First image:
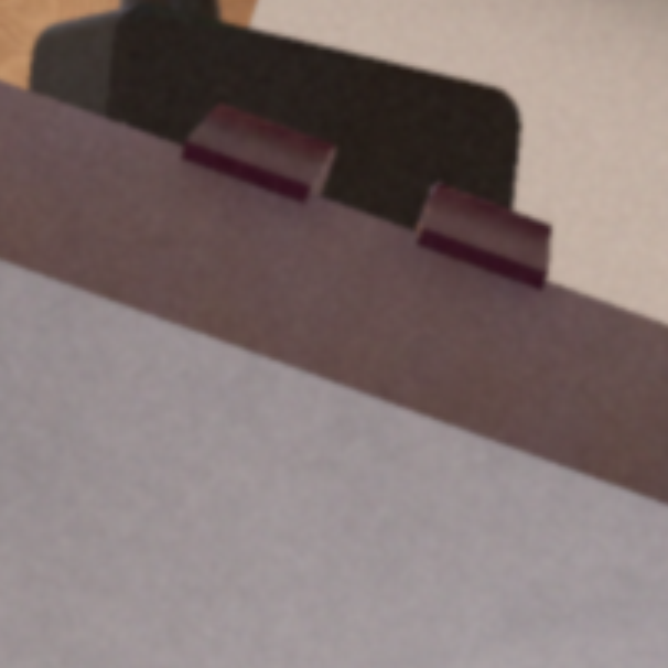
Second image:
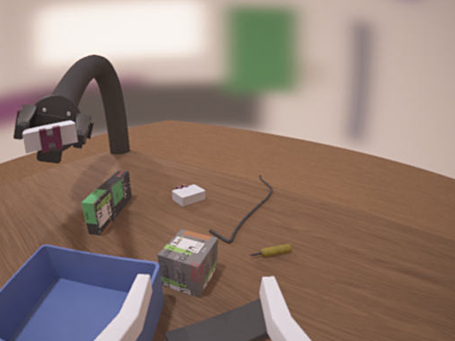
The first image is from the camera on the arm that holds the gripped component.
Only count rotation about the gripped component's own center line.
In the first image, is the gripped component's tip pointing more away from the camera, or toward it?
away

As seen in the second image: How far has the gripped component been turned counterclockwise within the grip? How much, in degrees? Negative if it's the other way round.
19

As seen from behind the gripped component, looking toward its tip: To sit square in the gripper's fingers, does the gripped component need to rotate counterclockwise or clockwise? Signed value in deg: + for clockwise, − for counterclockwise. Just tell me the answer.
-19

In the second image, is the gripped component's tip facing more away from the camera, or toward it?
toward

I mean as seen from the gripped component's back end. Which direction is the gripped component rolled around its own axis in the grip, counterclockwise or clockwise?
clockwise
